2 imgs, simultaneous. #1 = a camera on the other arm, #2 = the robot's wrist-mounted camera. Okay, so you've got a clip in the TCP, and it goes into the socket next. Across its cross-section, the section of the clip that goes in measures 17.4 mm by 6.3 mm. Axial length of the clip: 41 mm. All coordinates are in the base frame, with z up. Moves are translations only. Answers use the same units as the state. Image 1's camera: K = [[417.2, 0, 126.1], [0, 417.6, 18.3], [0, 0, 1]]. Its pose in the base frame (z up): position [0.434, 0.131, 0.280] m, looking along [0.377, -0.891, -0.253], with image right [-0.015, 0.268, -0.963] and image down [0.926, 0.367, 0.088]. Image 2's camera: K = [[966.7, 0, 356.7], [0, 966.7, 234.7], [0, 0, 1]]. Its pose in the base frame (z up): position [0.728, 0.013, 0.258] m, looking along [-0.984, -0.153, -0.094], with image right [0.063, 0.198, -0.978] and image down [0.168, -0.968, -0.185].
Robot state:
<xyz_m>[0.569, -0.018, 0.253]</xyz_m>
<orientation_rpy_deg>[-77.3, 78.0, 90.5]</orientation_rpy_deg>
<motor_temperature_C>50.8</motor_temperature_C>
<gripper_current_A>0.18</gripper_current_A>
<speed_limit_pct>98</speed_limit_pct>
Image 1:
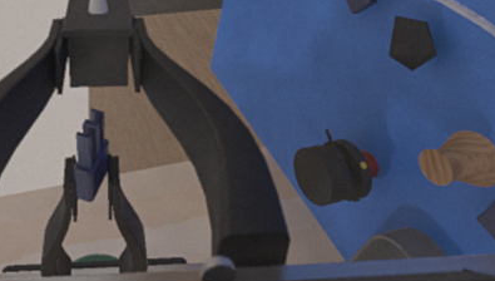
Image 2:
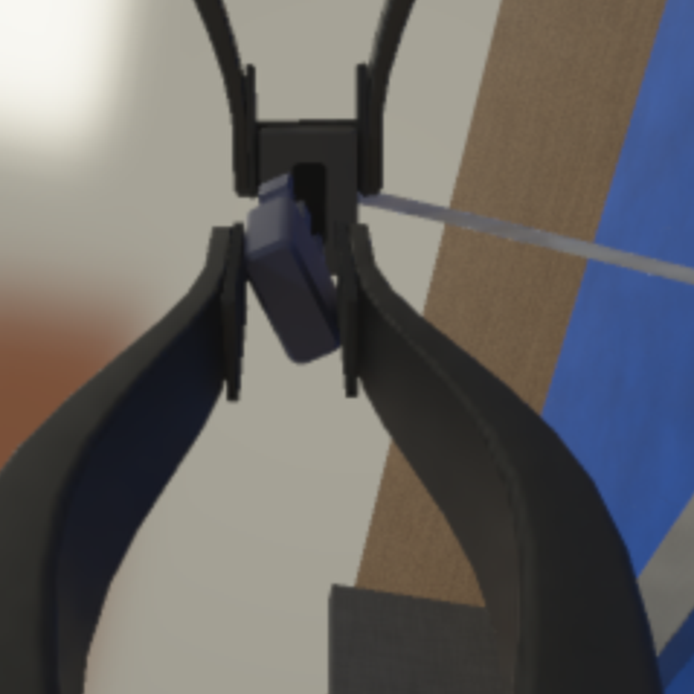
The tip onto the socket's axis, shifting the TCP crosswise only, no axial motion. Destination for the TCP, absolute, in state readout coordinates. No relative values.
[0.569, -0.019, 0.249]
